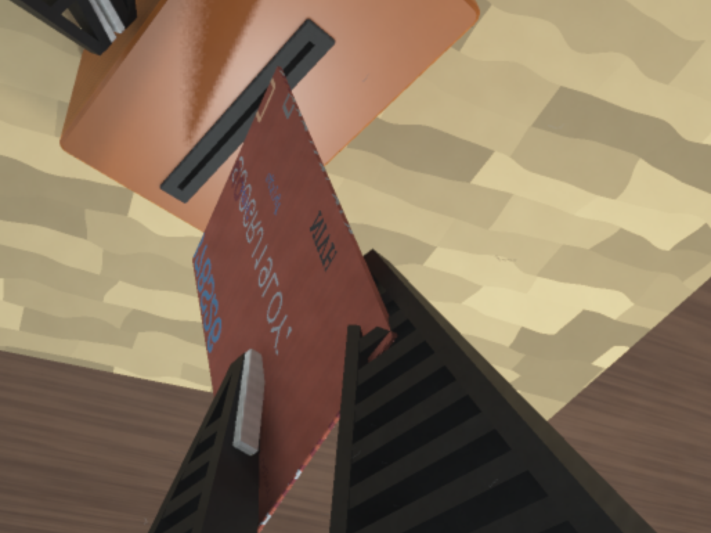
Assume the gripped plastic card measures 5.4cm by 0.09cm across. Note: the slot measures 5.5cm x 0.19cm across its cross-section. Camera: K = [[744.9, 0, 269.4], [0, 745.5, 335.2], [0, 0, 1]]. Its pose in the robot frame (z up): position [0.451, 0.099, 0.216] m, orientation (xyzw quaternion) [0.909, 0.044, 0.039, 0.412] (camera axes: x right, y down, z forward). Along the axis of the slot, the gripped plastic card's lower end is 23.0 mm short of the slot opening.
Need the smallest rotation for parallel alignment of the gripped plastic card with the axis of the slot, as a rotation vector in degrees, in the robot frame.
[6, -7, 0]
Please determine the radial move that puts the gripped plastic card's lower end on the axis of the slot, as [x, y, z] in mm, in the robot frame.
[2.2, -1.3, 0.0]
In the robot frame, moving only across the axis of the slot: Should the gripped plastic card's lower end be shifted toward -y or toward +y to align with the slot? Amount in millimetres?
-y, 1 mm
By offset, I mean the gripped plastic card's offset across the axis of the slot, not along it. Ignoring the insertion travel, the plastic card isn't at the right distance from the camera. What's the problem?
It's too close to the camera.
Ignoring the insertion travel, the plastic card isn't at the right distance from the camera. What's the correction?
Move it farther from the camera.
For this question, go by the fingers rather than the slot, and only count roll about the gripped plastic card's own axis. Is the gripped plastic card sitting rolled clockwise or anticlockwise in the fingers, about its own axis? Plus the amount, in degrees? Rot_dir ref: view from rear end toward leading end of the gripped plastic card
anticlockwise, 15°
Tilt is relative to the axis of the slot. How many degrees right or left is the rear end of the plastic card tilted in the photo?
8° right.
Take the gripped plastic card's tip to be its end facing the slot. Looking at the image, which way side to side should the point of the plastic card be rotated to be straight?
Right
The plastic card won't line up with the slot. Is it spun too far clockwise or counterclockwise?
It's spun 15° too far counterclockwise.
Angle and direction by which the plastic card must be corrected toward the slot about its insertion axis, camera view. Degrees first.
15° clockwise
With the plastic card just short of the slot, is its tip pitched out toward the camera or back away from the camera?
Back away from the camera
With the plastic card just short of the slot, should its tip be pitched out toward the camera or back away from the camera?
Out toward the camera
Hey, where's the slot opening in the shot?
(240, 121)
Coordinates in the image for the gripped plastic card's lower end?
(232, 171)
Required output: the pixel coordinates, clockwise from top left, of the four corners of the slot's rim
(308, 42), (313, 46), (183, 189), (177, 186)
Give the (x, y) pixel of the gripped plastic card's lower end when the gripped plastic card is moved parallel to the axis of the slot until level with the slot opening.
(232, 116)
